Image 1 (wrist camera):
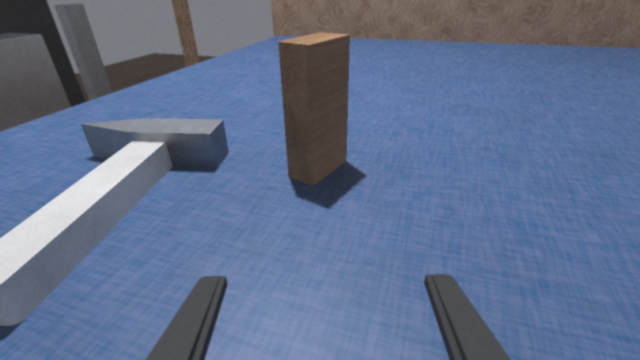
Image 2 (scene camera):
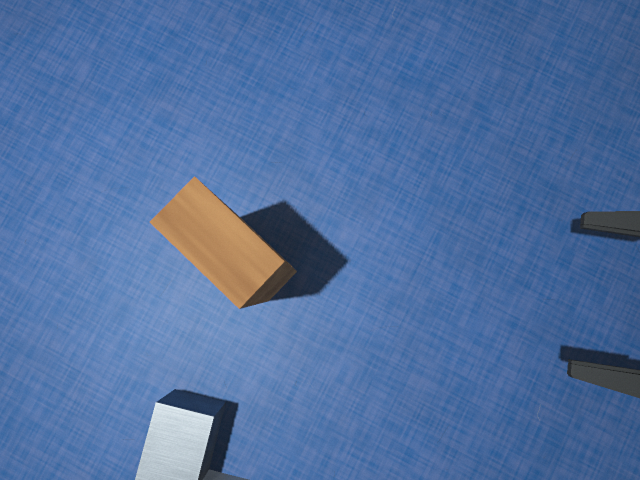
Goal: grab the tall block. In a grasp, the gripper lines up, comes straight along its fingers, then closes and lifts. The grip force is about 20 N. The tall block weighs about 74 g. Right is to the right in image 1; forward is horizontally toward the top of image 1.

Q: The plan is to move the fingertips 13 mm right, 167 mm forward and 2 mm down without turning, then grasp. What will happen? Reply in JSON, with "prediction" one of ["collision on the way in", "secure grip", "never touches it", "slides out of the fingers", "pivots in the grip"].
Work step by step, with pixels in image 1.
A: Open fingertips: (296, 111) and (382, 110)
Their height above the table: 50 mm
Way in: a finger hits the tall block at (294, 118).
Answer: {"prediction": "collision on the way in"}

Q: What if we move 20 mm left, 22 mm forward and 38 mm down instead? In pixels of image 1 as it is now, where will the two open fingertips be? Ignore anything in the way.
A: (207, 302) and (354, 301)
